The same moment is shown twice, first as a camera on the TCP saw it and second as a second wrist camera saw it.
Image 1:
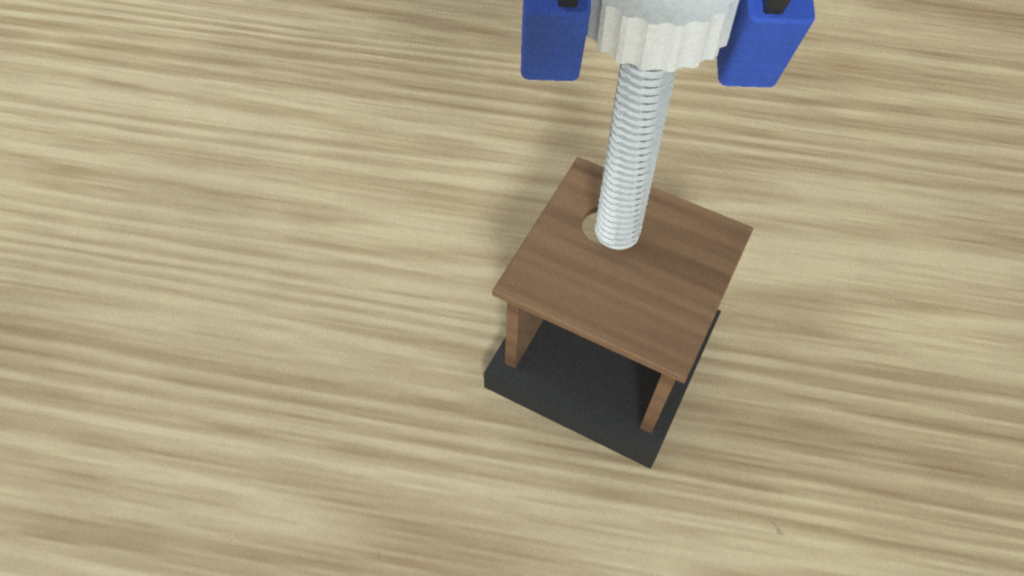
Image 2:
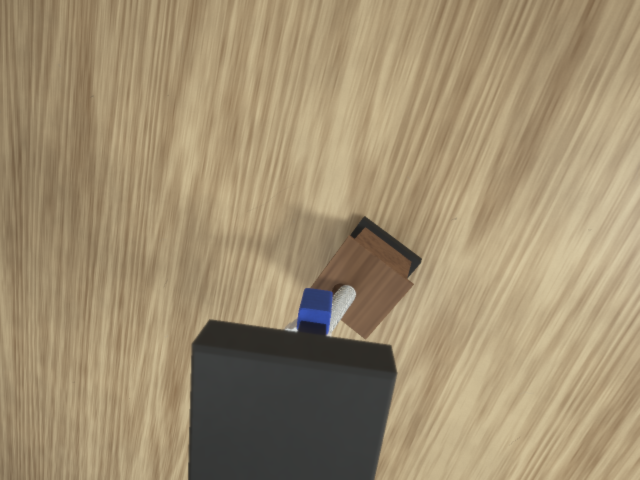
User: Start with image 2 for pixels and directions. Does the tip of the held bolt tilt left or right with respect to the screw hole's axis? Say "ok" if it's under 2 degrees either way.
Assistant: right
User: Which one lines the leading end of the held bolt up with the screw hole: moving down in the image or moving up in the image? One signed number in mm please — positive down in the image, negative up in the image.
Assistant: 1
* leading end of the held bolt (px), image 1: x=617, y=233
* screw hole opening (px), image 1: x=606, y=225
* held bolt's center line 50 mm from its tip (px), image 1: x=651, y=46
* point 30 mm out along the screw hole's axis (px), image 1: x=625, y=132
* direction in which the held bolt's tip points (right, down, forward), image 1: [-0.01, 0.58, 0.82]
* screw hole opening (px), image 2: x=341, y=292
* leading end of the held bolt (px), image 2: x=347, y=293
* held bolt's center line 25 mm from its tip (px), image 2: x=332, y=312
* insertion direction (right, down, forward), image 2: [0.30, -0.23, 0.93]
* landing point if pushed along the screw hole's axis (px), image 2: x=348, y=291
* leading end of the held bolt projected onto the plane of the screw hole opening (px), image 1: x=615, y=240
